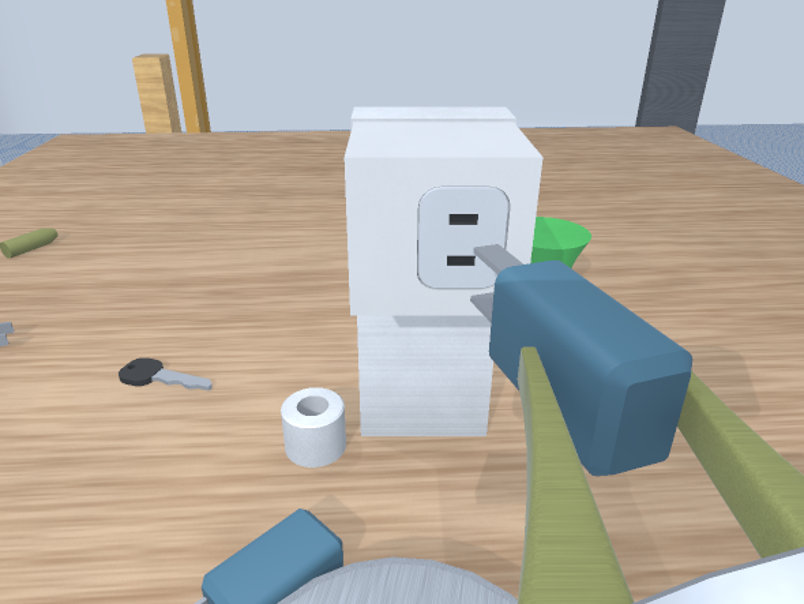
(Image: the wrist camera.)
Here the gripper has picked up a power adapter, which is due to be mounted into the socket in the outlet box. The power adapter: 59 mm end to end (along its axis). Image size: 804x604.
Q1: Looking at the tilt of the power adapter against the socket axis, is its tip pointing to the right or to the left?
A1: left
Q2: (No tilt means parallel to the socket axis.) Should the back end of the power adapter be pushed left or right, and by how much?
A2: Left, 18°
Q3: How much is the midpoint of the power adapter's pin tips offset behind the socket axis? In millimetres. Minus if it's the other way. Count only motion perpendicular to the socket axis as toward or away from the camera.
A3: -2.1
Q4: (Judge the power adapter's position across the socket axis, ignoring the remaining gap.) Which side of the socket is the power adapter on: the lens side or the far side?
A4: the lens side
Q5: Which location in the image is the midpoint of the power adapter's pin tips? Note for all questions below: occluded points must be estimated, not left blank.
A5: [483, 272]
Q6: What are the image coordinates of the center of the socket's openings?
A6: [462, 240]
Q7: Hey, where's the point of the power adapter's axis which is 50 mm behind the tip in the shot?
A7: [614, 392]
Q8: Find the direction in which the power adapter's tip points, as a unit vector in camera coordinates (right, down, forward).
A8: [-0.31, -0.43, 0.84]
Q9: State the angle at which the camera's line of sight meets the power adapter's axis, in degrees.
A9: 37 deg
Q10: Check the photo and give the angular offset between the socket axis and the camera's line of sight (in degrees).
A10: 24 deg
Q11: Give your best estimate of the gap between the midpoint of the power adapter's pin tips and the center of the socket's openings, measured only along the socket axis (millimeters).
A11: 26.5 mm
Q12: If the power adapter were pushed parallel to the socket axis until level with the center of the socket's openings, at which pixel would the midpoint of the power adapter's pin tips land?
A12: [470, 230]
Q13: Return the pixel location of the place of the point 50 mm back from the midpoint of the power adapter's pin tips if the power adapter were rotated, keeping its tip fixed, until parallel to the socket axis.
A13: [524, 404]
